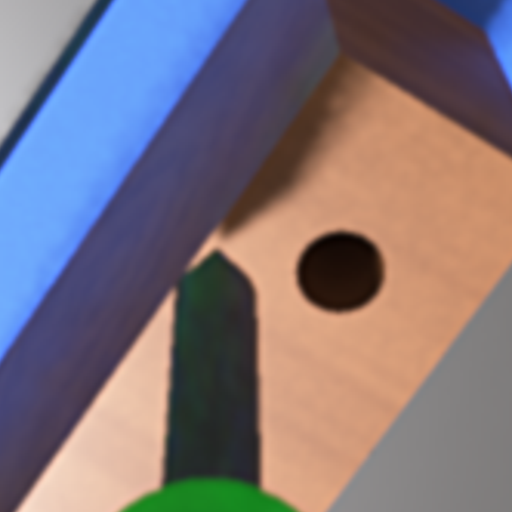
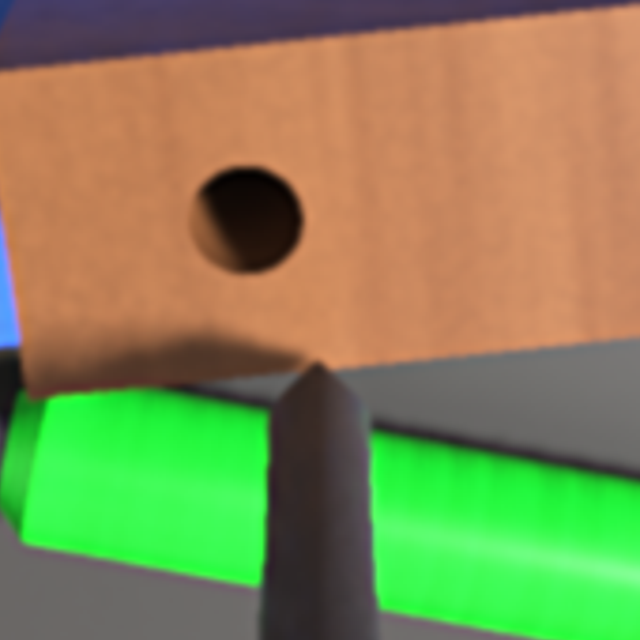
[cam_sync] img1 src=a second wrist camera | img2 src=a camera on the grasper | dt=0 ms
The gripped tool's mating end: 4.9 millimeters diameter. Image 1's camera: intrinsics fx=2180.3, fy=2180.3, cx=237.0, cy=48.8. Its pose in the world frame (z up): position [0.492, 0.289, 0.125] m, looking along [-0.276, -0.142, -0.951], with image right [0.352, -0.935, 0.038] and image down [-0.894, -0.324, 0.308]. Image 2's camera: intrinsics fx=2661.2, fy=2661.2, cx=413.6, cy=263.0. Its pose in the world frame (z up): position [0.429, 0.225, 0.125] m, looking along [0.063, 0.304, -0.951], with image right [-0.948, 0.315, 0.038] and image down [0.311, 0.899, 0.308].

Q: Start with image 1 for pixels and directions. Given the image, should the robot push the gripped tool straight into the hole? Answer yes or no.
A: No. Tilt the gripped tool's back end 2° away from the viewer, pivoting on its tip. Shift the gripped tool 7.4 mm to the right and 2.9 mm away from the viewer. Then push it straight in.
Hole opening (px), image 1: [340, 272]
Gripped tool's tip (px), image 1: [216, 253]
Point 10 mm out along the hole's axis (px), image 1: [355, 342]
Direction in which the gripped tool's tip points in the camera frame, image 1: [0.00, -0.28, 0.96]
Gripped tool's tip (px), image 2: [318, 366]
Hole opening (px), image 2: [246, 220]
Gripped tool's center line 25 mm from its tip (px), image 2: [319, 608]
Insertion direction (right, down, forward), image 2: [-0.04, -0.31, 0.95]
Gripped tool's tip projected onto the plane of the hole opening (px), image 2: [317, 358]
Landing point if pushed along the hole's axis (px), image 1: [216, 246]
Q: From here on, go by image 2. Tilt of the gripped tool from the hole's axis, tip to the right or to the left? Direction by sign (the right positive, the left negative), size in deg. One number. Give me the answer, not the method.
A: 0
